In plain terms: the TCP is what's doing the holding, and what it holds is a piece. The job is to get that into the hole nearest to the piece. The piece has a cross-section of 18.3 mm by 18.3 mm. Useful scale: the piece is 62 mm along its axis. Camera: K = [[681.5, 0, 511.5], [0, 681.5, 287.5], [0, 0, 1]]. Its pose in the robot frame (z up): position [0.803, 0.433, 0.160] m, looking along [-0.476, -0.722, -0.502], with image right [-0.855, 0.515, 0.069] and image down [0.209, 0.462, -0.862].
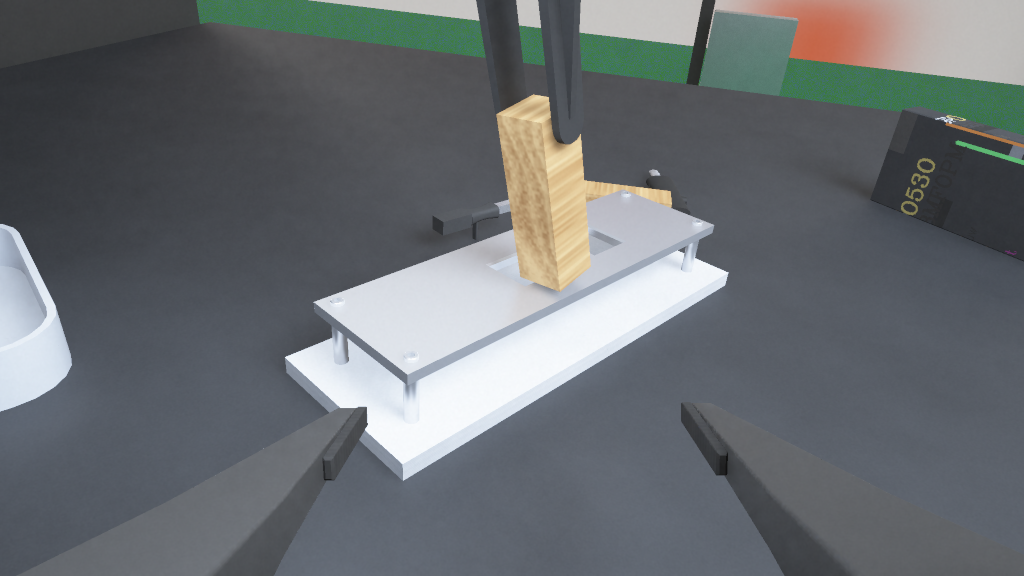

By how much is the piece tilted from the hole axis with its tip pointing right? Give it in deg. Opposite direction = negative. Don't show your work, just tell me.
11
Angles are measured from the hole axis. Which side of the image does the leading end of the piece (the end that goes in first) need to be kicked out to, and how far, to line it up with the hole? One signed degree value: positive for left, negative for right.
11°
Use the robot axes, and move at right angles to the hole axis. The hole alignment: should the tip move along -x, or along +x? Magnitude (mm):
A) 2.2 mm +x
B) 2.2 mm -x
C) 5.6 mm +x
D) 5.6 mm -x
C
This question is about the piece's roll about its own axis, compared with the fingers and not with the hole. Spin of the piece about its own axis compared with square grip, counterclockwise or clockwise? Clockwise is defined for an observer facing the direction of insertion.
Clockwise
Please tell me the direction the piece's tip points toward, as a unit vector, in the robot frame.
[-0.21, 0.03, -0.98]
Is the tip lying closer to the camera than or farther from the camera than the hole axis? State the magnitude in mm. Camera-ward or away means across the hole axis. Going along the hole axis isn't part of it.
6.4 mm closer
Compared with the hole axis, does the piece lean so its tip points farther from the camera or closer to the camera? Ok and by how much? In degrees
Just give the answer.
6° farther
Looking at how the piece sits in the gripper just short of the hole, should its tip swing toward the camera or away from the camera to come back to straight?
Its tip should swing 6° toward the camera.
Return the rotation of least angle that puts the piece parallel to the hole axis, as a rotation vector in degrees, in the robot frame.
[-2, -12, 0]
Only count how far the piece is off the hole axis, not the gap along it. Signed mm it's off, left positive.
-11.5 mm
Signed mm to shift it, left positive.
11.5 mm
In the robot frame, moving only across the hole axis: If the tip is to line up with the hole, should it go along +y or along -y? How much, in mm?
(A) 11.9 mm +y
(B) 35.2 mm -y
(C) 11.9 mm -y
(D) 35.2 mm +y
C
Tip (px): (555, 271)
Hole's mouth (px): (524, 266)
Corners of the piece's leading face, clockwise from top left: (520, 276), (551, 253), (590, 266), (560, 291)
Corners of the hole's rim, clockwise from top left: (488, 264), (524, 250), (560, 269), (525, 284)
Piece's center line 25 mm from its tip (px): (548, 211)
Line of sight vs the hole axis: 62°
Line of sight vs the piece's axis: 56°
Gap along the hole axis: 2.8 mm
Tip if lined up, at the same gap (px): (525, 260)
